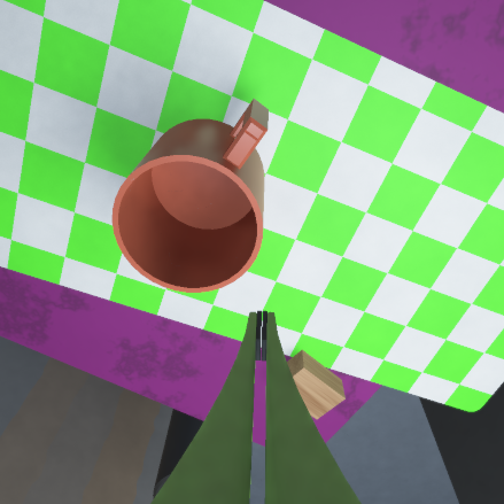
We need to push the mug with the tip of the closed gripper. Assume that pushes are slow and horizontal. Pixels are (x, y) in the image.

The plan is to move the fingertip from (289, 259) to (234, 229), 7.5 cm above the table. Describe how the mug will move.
It slides along with almost no turn.
